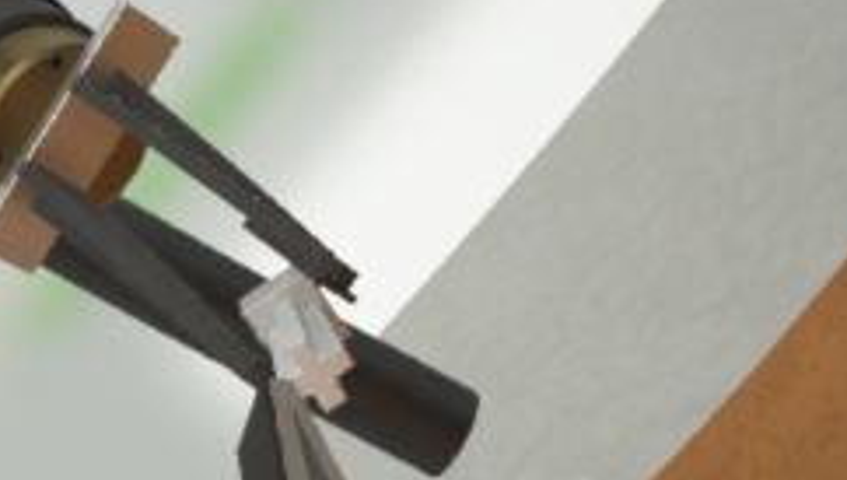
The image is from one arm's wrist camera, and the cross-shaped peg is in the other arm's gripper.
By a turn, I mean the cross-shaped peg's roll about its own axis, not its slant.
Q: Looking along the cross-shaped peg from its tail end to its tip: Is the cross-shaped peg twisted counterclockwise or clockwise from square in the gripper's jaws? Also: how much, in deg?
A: 21.3° counterclockwise

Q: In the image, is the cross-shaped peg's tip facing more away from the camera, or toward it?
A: toward

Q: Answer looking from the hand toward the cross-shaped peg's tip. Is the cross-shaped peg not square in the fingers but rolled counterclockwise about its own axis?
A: yes

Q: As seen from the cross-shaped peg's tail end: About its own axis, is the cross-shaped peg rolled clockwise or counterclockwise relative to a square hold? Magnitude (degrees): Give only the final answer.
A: 21.3° counterclockwise

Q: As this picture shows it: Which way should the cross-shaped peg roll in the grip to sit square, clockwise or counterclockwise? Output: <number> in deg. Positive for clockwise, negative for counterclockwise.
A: -21.3
